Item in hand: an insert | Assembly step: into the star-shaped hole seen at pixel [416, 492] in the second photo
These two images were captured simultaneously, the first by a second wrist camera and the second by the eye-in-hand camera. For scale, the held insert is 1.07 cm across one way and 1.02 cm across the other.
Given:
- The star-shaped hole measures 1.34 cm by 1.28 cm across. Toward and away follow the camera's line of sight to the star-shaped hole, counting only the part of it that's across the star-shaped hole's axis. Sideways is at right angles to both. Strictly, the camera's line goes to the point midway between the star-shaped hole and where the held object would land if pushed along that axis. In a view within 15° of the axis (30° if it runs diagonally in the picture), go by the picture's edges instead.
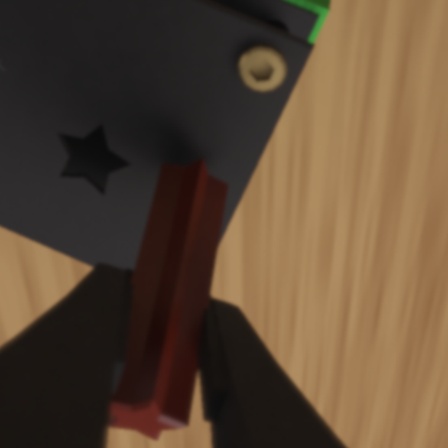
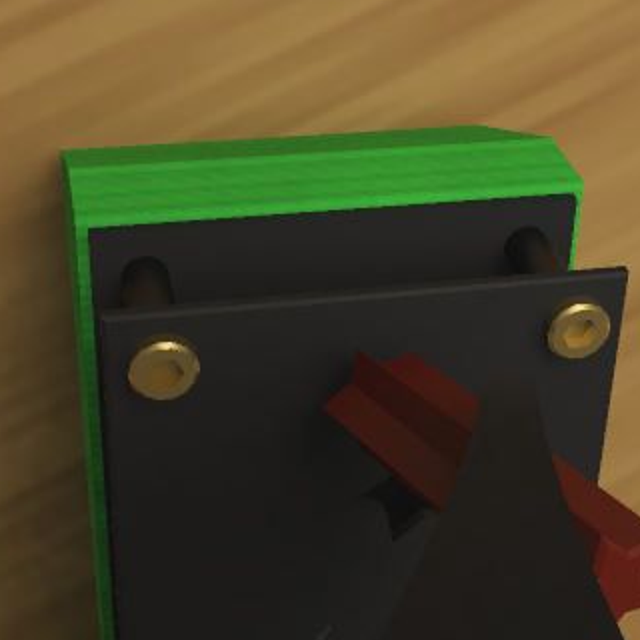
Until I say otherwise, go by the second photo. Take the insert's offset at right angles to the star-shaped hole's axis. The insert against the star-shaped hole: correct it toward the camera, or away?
away
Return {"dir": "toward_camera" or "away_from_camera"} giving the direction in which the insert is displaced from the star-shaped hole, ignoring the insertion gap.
{"dir": "toward_camera"}
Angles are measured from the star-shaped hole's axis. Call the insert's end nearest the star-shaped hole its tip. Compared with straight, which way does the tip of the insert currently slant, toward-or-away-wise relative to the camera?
Away from the camera
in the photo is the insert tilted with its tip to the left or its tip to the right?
left
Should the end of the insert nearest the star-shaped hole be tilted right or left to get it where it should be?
right
